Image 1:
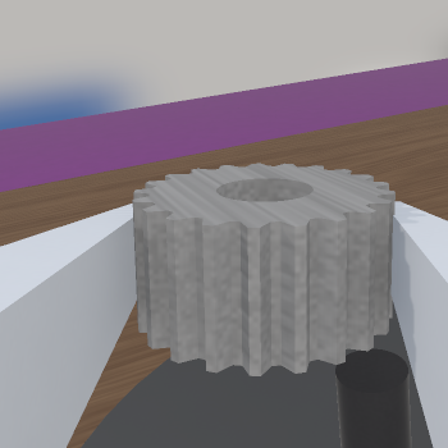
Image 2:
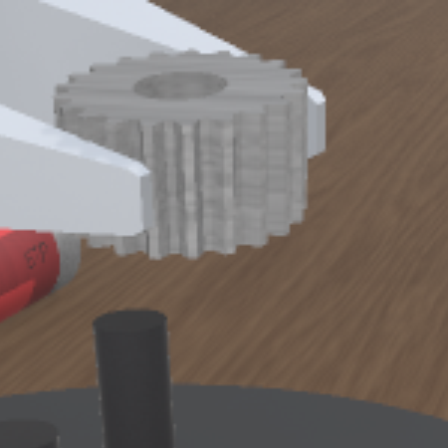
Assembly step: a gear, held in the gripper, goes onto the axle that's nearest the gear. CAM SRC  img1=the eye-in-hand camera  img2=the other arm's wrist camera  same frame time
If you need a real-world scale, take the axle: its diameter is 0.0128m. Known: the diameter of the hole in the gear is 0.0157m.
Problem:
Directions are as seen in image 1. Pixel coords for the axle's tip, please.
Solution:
(371,369)

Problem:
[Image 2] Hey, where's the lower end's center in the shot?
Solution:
(185,212)

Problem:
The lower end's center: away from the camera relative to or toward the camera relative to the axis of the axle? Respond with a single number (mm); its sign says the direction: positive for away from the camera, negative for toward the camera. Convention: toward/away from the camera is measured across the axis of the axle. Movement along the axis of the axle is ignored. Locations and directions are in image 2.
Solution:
13.5

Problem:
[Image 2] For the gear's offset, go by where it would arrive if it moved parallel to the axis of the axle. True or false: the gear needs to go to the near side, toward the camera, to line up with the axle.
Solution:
True

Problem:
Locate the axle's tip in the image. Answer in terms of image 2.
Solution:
(129,320)

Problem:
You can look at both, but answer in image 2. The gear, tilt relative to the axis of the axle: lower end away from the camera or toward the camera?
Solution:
Away

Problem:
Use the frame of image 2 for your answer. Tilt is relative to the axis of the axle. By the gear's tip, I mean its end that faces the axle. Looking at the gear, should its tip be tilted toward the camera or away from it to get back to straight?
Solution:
toward

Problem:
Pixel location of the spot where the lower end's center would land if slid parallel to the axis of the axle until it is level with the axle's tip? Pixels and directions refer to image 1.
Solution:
(273,383)

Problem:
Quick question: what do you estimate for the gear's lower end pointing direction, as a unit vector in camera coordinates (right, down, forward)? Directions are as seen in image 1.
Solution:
[0.00, 0.99, 0.17]

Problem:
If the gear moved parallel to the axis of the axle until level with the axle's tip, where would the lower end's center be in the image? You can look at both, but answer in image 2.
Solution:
(189,293)

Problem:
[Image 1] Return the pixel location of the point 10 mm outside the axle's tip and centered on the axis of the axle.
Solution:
(368,318)

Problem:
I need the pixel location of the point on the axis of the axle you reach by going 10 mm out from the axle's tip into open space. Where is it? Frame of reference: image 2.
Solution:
(125,261)

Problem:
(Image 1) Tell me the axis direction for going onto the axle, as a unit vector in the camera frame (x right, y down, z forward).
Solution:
[0.08, 0.96, 0.26]

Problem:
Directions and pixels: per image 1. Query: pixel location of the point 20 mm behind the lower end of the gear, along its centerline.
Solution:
(265,194)

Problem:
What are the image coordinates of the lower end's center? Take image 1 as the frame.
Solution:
(266,310)

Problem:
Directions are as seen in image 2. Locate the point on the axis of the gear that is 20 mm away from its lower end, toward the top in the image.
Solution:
(180,91)

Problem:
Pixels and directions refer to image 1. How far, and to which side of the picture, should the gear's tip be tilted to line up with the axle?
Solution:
5° to the right

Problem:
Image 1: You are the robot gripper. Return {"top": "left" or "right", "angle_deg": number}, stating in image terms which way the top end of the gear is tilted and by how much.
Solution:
{"top": "right", "angle_deg": 5}
